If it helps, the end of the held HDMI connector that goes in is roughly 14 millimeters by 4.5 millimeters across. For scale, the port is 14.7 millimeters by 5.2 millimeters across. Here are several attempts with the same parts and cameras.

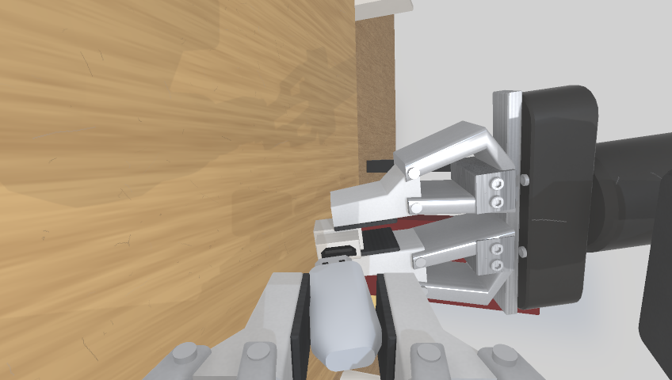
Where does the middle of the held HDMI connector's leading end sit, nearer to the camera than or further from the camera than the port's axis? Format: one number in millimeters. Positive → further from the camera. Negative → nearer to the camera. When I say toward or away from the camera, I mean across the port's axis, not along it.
-2.3
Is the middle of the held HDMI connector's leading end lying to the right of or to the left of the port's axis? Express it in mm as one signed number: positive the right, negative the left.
-2.0
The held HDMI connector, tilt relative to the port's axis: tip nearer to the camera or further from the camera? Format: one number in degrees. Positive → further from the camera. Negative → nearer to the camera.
1

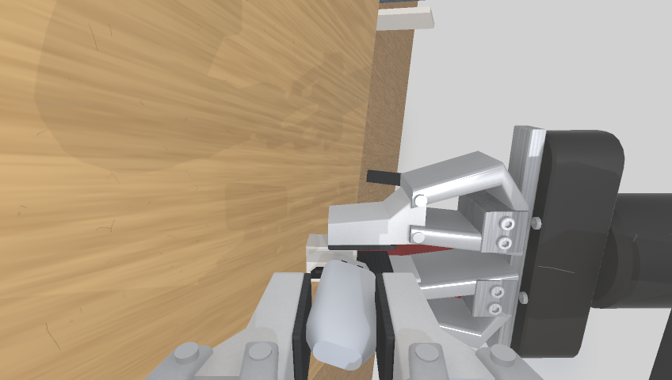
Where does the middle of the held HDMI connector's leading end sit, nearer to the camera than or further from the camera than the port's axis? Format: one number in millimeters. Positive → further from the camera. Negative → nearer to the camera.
-5.0
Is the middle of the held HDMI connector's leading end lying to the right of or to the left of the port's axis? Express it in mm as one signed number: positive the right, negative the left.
8.0
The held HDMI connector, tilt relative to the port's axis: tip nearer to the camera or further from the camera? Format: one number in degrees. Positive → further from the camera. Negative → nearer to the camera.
2

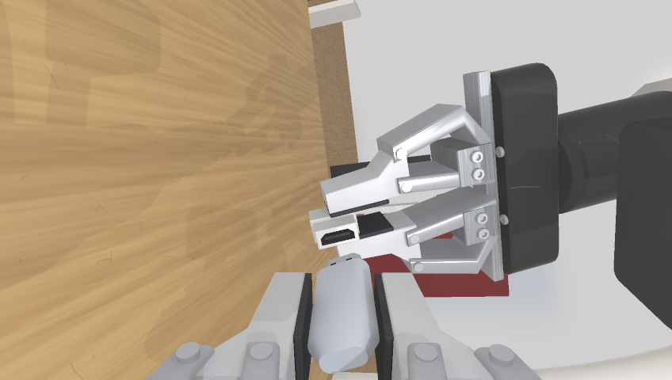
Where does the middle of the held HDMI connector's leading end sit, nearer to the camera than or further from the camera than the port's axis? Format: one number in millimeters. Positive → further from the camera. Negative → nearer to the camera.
2.0

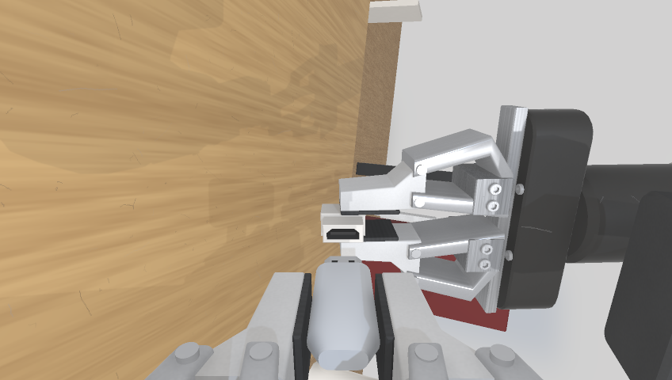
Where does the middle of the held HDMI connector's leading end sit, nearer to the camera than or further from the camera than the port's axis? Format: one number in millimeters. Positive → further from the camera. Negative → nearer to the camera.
0.0
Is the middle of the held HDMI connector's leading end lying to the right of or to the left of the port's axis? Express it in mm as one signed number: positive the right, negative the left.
0.0
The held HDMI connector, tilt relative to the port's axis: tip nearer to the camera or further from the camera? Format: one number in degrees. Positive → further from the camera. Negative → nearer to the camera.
0

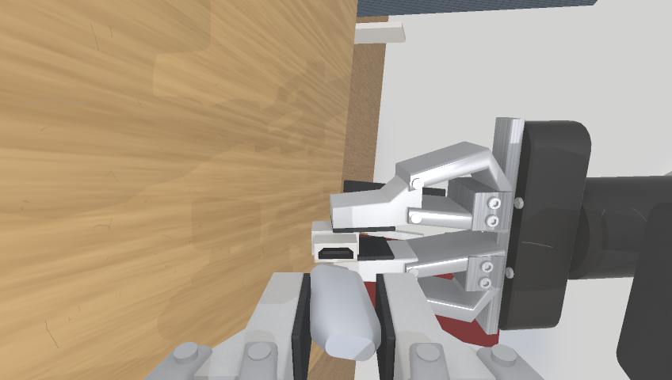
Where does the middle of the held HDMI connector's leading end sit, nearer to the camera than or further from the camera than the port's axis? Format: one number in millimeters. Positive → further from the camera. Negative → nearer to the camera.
1.1
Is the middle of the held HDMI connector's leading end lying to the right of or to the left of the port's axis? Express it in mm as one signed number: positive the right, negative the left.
-1.2
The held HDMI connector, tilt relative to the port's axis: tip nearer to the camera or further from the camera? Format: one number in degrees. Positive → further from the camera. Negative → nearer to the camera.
5

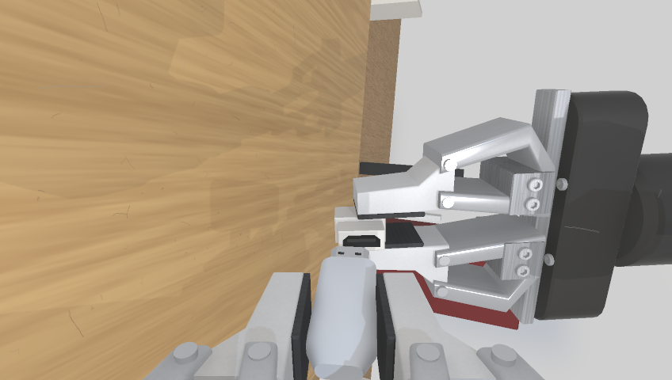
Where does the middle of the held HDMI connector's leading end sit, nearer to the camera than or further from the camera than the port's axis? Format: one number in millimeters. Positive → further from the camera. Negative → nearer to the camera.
0.7
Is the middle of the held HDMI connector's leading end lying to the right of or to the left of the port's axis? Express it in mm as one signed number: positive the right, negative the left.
-4.6
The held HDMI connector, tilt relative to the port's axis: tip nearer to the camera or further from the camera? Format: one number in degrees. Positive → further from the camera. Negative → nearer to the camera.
-10

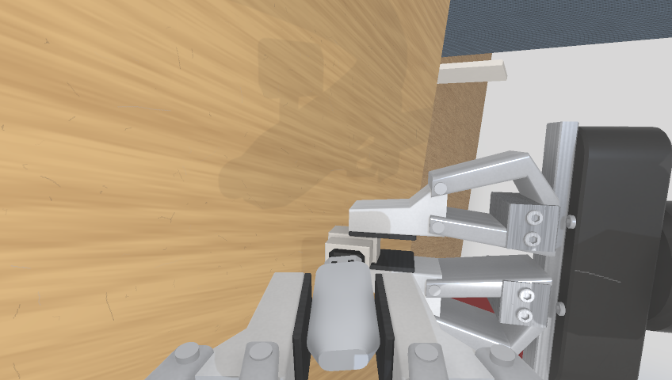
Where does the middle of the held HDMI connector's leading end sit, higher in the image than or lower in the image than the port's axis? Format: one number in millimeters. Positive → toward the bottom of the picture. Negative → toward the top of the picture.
0.0
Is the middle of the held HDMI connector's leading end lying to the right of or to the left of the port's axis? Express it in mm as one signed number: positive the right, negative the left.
0.0
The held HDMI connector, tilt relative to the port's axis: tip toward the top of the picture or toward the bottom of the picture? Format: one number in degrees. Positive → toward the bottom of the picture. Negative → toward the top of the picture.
-9

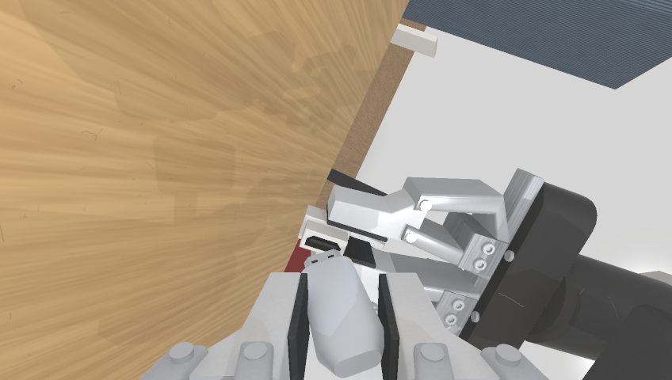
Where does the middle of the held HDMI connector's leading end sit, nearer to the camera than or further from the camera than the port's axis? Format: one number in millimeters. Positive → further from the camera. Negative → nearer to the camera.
-0.1
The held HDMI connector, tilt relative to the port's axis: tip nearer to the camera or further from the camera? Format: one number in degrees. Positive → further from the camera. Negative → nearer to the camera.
-4
